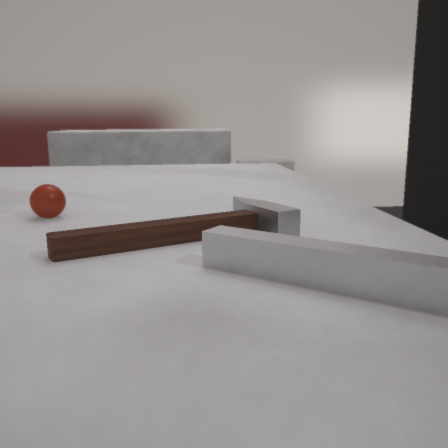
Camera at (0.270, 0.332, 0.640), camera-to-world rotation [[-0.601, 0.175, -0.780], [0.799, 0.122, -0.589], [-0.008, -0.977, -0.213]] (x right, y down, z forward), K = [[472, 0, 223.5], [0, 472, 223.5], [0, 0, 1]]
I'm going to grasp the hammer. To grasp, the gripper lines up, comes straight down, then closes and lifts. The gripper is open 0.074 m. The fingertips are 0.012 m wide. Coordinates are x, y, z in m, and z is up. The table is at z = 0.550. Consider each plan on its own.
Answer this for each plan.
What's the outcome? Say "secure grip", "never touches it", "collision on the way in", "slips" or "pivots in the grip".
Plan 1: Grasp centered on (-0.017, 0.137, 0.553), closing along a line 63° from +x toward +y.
collision on the way in
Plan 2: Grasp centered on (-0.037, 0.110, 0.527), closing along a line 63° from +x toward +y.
collision on the way in
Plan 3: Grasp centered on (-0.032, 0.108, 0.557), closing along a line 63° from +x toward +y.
secure grip
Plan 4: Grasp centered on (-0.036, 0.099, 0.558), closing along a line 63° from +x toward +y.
secure grip
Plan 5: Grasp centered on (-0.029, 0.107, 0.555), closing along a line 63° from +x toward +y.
secure grip
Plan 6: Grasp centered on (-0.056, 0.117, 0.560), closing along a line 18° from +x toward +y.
secure grip
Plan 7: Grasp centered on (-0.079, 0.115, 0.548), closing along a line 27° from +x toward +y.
collision on the way in
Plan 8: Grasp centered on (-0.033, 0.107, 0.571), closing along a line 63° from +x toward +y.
never touches it
